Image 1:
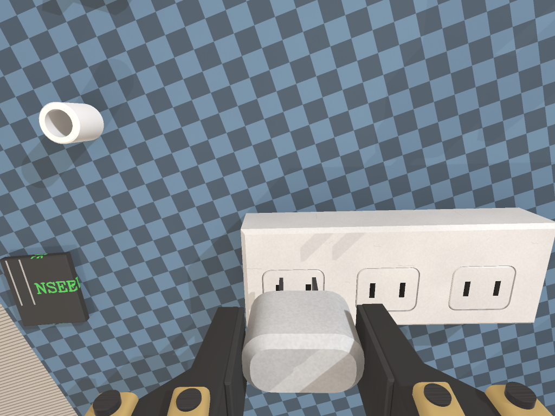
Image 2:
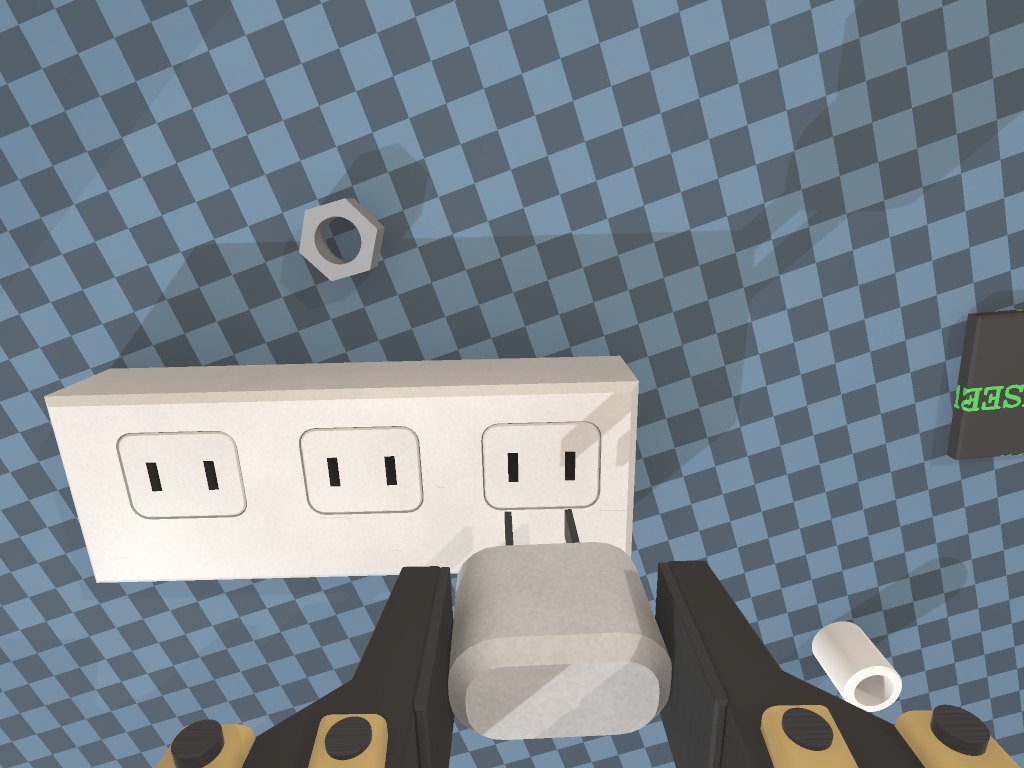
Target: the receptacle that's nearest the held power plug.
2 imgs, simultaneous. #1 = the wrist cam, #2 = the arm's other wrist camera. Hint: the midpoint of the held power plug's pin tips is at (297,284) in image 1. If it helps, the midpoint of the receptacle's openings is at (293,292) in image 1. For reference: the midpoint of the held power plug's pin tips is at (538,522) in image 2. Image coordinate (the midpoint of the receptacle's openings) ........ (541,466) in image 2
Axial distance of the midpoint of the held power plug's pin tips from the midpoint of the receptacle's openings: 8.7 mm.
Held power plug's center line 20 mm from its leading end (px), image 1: (299,313)
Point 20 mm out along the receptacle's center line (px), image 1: (295,321)
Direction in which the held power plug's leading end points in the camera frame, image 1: [0.03, -0.26, 0.97]
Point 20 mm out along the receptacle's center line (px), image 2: (547,512)
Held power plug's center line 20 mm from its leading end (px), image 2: (546,583)
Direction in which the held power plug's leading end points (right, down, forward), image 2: [-0.03, -0.33, 0.94]
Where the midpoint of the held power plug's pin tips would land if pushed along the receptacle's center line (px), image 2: (536,502)
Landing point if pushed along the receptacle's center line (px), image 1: (296,273)
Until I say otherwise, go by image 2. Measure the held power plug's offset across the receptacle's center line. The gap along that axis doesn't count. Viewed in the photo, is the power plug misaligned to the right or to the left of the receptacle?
Left
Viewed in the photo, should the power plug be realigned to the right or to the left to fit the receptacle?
Right
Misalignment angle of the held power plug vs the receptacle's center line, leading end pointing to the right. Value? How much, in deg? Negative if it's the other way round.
-1
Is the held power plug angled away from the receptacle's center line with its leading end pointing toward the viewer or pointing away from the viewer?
Toward
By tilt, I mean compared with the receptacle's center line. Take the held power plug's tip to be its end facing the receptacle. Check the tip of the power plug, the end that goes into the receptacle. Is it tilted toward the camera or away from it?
Toward the camera
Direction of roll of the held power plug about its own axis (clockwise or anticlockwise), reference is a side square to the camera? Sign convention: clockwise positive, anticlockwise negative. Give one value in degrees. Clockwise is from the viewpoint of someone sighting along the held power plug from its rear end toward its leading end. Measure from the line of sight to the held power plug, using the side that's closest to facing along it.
6
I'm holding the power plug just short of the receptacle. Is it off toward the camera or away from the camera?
It's off away from the camera.
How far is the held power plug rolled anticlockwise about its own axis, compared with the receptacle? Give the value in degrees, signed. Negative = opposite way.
0
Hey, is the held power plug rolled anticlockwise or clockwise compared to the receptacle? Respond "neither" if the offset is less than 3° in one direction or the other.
neither
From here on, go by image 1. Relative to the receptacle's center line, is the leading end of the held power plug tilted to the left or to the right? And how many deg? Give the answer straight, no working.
1° right
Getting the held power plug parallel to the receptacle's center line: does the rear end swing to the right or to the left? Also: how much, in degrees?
1° right
